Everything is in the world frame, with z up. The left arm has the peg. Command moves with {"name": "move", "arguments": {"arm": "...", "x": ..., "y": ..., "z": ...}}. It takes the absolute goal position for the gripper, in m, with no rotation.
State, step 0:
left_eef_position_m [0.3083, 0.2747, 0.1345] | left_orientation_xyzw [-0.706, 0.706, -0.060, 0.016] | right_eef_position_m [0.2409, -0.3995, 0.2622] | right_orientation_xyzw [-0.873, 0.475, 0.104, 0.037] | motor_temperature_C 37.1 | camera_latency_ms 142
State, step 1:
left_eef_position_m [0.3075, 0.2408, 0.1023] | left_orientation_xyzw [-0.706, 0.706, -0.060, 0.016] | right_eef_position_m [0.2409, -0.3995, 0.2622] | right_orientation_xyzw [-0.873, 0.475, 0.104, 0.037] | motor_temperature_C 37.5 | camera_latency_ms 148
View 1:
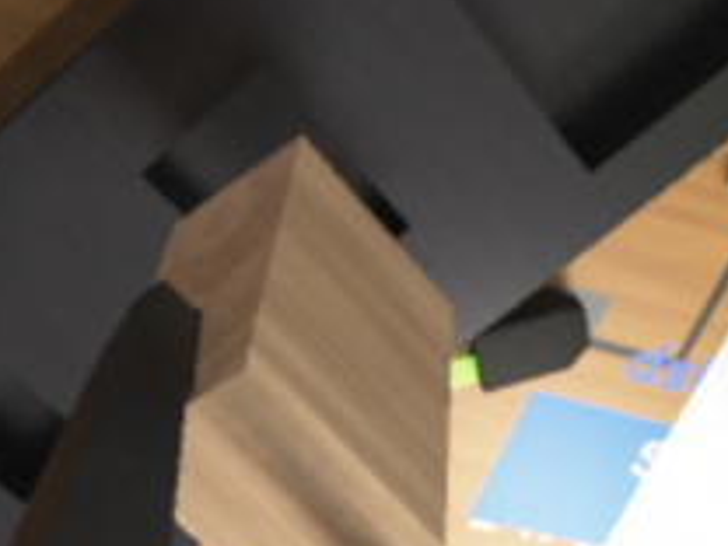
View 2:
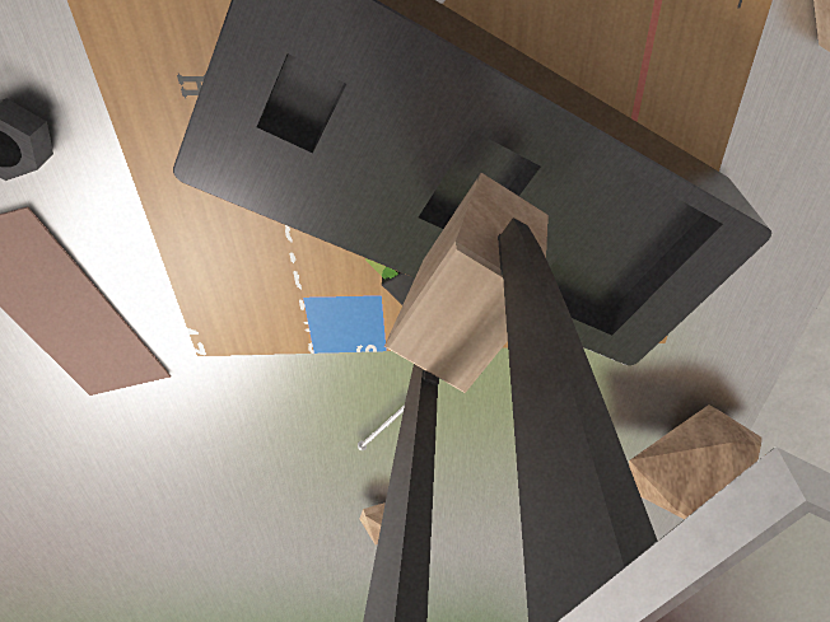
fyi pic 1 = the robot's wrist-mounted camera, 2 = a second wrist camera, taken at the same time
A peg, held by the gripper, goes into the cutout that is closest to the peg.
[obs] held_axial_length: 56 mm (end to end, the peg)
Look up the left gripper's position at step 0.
[0.3083, 0.2747, 0.1345]
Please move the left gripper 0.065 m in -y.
{"name": "move", "arguments": {"arm": "left", "x": 0.3075, "y": 0.1758, "z": 0.1023}}
